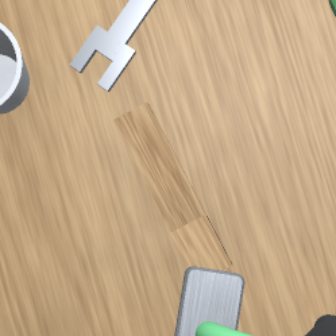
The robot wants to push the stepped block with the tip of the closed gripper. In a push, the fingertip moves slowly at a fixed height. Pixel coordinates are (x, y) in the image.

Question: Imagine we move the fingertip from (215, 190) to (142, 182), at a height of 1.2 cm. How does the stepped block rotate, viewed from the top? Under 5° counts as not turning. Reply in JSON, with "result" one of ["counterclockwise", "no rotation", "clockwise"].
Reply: {"result": "counterclockwise"}
